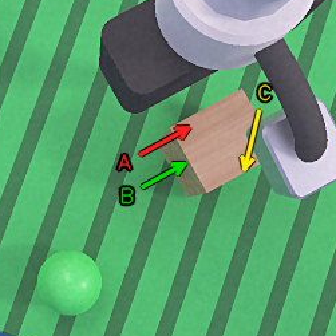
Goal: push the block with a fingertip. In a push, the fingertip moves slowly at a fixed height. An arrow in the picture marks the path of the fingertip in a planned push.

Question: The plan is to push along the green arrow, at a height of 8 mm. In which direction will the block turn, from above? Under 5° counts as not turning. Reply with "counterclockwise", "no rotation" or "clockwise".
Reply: no rotation

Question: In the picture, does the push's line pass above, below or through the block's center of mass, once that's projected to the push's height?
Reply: Through it

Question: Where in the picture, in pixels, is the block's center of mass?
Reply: (212, 147)

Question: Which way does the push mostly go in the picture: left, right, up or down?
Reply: right
